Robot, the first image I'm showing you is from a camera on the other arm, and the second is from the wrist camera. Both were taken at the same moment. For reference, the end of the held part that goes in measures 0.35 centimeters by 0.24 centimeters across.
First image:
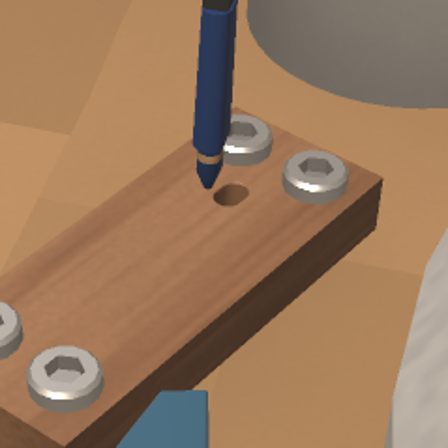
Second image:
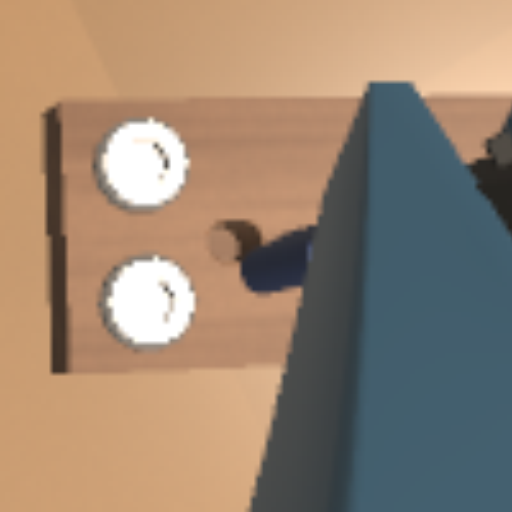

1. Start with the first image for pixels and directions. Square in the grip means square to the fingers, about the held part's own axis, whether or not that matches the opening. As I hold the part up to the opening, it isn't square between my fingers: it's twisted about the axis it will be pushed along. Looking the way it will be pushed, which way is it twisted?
Counterclockwise

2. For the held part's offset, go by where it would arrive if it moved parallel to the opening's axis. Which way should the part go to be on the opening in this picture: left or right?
right

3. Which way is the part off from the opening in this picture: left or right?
left

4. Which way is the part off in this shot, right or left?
It's off to the left.

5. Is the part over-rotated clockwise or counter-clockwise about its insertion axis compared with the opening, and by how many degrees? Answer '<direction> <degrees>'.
counter-clockwise 25

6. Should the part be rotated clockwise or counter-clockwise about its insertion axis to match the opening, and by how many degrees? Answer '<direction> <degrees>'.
clockwise 25

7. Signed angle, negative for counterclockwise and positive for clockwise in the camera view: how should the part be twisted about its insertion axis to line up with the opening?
25°

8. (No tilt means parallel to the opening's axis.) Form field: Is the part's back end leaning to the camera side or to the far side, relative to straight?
The back end leans 2° to the far side.
